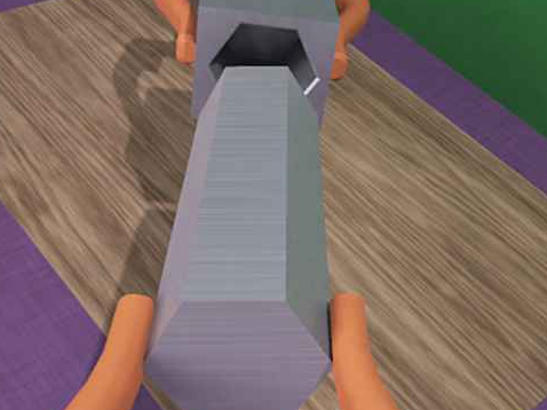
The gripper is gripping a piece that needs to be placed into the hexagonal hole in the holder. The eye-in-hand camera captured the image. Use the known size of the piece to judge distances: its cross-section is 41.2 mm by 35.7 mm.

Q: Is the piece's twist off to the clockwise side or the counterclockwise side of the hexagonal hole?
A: counterclockwise
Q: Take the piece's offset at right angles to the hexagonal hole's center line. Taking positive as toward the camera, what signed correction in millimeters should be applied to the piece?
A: +1.8 mm
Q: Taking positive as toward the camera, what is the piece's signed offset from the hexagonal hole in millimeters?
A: -1.8 mm
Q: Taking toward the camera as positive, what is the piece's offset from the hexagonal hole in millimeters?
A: -1.8 mm
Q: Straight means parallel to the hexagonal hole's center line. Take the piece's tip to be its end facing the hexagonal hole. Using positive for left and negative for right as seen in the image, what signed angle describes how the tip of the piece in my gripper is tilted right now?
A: -2°
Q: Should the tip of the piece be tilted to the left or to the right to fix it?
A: The tip should be tilted to the left.
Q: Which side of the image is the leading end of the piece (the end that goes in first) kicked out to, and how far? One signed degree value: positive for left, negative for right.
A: -2°
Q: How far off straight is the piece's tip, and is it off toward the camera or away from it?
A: 2°, away from the camera
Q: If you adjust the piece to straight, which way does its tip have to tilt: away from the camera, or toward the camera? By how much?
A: Toward the camera, 2 degrees
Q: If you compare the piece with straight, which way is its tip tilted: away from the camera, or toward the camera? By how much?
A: Away from the camera, 2 degrees
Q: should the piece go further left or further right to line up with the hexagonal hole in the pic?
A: further right
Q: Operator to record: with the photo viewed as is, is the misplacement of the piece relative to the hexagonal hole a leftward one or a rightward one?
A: Leftward
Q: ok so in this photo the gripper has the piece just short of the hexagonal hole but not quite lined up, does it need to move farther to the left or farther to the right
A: farther to the right
